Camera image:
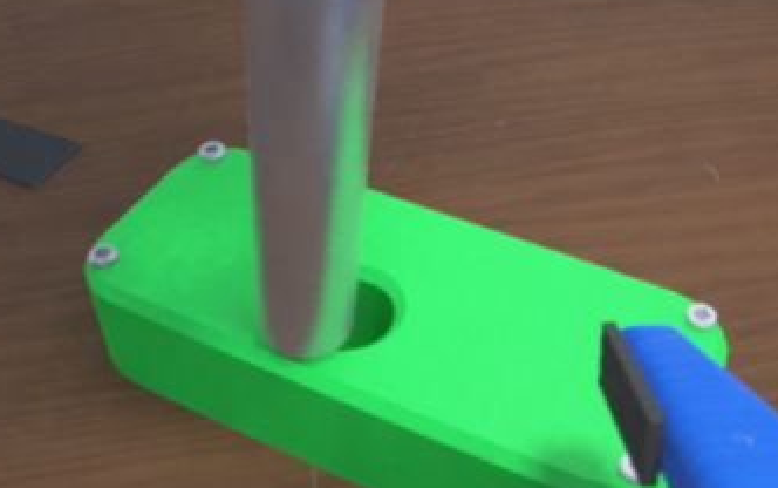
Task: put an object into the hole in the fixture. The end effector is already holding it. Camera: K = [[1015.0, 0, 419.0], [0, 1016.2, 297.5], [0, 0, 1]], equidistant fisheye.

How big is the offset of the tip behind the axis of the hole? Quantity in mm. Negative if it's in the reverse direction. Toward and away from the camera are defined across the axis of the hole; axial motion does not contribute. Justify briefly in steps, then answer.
Tip at [305, 316], hole at [345, 305]
Gap along the axis ≈ 2.6 mm
Pushed straight in, it lands at [306, 329]
Its miss has a component of 20.7 px toward the viewer
Scale that way ≈ 5.23 px/mm
Offset = 20.7 / 5.23 = 4.0 mm
Answer: -4.0

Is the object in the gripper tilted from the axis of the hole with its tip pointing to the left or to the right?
left

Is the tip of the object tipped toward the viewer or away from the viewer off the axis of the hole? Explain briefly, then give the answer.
If it were straight, the object would be seen about 44° from end-on
It's seen about 33° from end-on
Its rear end leans 44 - 33 = 11° toward the viewer, so its tip points away from the viewer
Answer: away

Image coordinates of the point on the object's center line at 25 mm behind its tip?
[307, 195]

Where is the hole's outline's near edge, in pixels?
[349, 342]

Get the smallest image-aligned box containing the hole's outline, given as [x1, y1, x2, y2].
[295, 271, 395, 342]

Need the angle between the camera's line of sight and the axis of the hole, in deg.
45

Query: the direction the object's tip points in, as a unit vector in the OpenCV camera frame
[-0.10, 0.57, 0.82]

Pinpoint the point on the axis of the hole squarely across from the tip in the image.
[344, 292]
